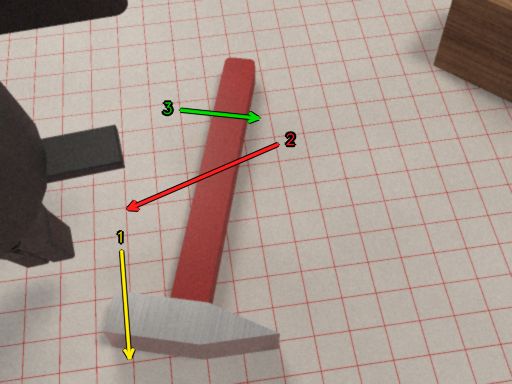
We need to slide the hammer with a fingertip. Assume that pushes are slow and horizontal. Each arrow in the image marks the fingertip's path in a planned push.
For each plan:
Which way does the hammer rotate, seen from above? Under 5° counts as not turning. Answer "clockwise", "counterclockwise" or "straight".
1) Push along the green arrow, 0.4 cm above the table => clockwise
